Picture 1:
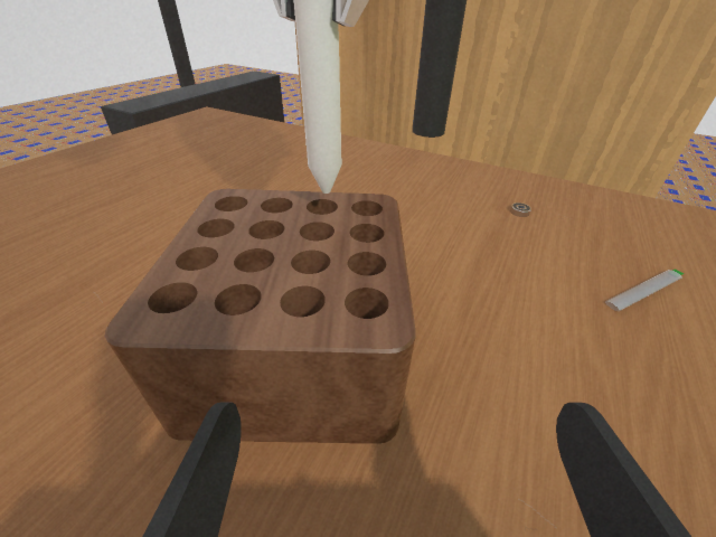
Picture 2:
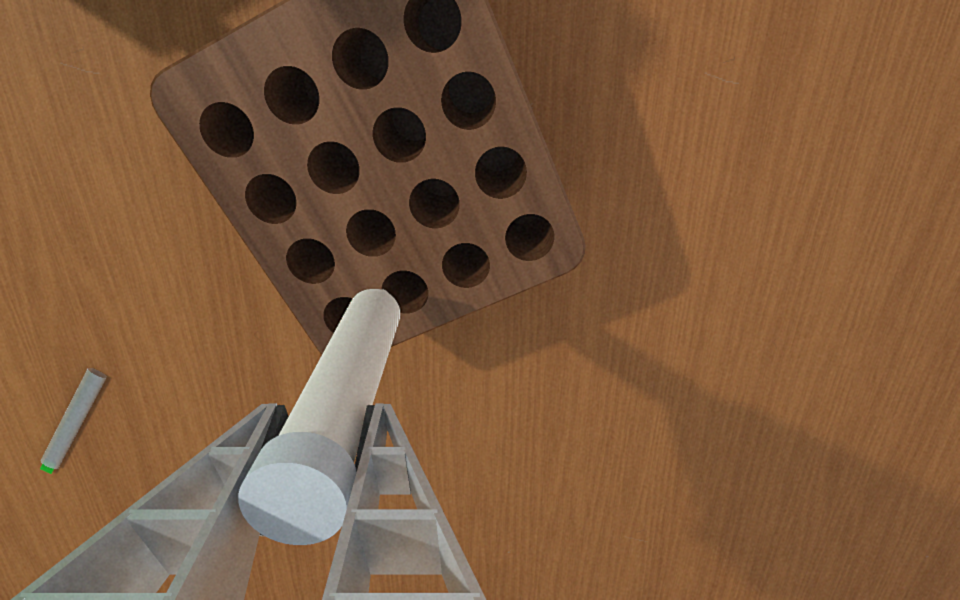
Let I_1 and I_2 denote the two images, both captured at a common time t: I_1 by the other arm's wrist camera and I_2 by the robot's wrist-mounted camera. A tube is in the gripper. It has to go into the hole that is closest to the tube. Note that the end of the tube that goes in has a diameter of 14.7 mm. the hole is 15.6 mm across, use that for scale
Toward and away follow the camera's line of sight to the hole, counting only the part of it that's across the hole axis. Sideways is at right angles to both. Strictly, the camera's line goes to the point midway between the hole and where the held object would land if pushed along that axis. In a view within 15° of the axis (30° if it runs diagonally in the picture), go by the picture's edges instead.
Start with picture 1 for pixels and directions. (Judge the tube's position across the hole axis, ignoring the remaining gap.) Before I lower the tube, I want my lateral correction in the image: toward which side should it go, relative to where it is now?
The left.
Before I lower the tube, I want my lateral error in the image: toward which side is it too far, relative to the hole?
The right.
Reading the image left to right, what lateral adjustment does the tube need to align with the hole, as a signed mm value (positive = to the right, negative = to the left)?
-2.3 mm
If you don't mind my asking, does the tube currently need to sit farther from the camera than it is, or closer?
farther
